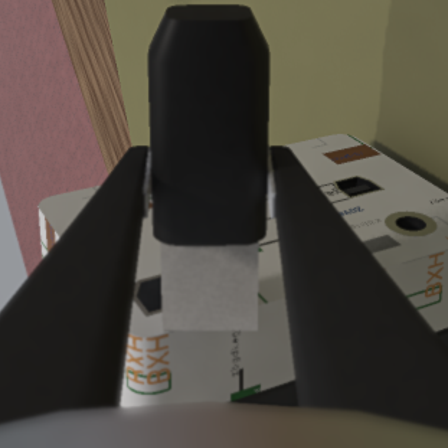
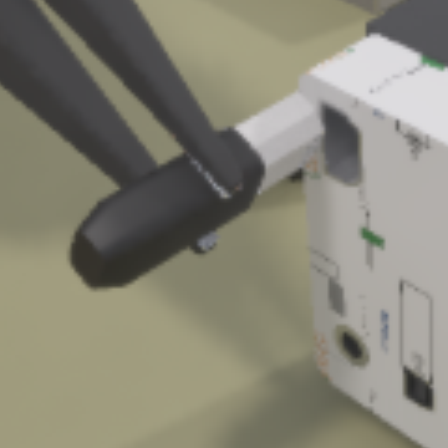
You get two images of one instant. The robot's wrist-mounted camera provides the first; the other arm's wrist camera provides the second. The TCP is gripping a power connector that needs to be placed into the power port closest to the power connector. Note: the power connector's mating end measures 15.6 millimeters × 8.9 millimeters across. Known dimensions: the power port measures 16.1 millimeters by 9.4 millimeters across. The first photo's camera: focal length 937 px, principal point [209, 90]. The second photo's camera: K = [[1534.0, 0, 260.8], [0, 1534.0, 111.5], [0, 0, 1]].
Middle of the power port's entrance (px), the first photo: [180, 287]
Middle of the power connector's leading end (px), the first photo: [210, 316]
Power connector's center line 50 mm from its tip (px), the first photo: [208, 33]
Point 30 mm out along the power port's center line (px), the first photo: [177, 132]
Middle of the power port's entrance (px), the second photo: [341, 147]
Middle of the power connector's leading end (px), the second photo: [303, 129]
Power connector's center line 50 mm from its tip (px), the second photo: [100, 251]
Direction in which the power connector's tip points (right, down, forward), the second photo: [0.73, -0.43, 0.53]
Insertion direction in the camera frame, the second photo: [0.73, -0.43, 0.53]
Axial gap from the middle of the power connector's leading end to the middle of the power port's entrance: 0.2 mm
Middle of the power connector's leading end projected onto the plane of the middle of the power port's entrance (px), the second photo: [303, 129]
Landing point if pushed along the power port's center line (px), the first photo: [210, 316]
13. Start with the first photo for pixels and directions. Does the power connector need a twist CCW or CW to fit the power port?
It needs a 27° twist CCW.
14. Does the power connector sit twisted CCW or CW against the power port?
It sits twisted 27° CW.
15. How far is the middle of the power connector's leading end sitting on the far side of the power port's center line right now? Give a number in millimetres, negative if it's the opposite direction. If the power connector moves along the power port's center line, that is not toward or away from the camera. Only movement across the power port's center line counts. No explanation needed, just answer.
-9.1
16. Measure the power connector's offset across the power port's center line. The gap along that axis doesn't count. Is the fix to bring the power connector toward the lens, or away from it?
Away from the lens, 9.1 mm.
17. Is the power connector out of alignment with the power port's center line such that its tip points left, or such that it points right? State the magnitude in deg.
0°
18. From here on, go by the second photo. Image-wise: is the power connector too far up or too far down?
Too far up
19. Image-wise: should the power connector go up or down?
Down
